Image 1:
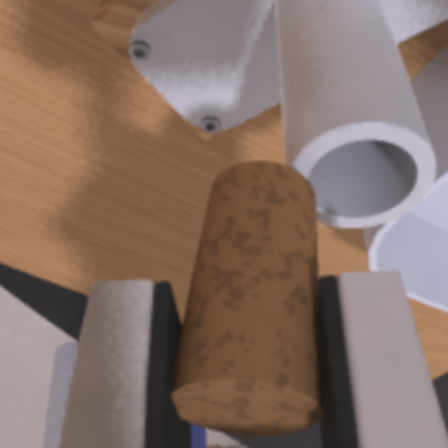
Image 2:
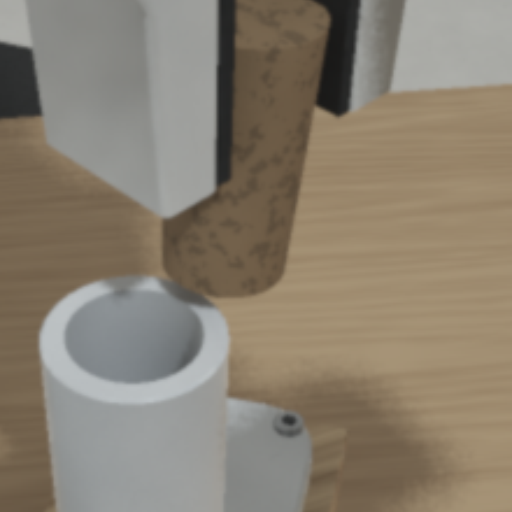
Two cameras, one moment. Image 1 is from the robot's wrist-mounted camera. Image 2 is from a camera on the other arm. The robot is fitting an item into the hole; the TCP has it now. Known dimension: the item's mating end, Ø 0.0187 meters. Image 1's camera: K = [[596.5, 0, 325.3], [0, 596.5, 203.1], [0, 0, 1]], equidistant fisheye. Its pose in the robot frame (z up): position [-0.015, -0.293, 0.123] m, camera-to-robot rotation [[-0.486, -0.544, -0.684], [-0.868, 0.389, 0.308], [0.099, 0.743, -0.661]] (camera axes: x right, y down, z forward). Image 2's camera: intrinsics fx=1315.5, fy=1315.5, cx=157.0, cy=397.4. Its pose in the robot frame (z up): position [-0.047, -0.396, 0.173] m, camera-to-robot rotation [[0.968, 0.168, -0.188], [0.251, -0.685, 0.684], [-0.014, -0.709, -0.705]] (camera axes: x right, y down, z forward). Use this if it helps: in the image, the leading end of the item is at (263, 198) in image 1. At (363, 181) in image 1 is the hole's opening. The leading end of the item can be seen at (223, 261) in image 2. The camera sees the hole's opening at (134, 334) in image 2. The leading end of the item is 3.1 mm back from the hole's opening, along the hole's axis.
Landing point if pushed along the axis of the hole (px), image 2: (222, 278)
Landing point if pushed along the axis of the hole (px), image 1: (262, 185)
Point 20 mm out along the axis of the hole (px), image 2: (129, 214)

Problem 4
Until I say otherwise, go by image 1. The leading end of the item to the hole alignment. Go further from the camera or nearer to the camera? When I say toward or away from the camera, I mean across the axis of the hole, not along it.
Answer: Further

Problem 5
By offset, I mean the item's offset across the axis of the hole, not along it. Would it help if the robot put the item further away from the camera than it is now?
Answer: Yes
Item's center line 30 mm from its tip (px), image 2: (243, 62)

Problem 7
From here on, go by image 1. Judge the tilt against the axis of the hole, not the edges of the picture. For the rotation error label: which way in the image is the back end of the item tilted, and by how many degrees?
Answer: Left, 6°

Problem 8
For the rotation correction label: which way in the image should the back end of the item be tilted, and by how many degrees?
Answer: Right, 6°
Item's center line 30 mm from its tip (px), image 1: (248, 366)
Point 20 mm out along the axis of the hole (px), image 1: (381, 278)

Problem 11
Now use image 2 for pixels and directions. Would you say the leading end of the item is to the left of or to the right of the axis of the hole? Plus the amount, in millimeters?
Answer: Right, 12.2 mm

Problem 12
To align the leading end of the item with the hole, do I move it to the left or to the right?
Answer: Left
